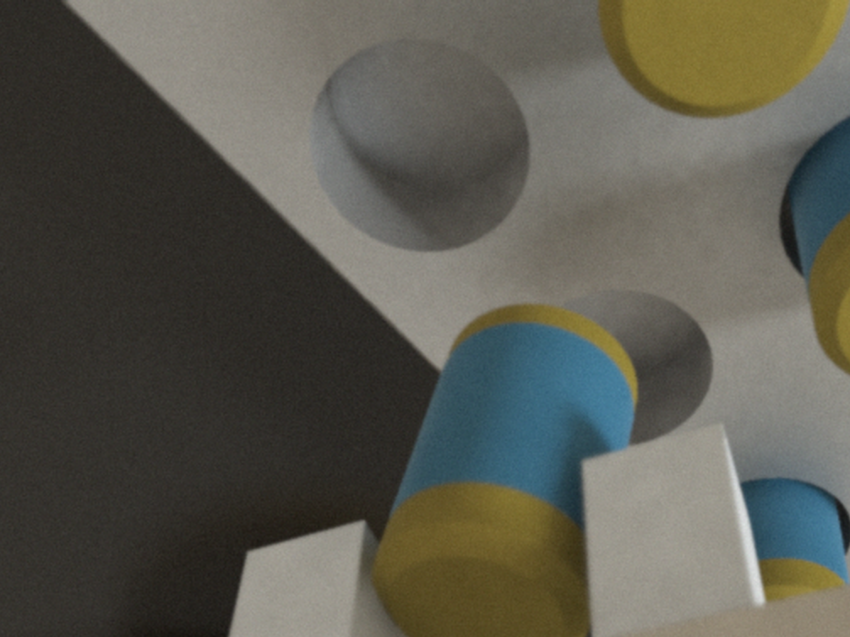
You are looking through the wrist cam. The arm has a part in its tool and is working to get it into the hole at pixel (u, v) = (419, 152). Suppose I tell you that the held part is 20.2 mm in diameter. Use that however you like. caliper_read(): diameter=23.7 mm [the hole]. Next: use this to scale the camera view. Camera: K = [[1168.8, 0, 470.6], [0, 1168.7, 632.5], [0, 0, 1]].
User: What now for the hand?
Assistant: Swing the part's tail end 8° right and 4° to the near side, pivoting on its leading end. Shift the part 16 mm left and 12 mm to the near side. Then slide it straight in.
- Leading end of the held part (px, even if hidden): (544, 371)
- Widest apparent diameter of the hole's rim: 225 px
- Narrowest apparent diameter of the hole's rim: 207 px
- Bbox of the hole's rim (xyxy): [310, 38, 529, 252]
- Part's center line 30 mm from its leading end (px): (484, 587)
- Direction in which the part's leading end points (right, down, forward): [0.22, -0.78, 0.59]
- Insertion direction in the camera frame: [0.08, -0.76, 0.65]
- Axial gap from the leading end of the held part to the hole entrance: 18 mm
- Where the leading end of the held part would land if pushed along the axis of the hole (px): (550, 275)
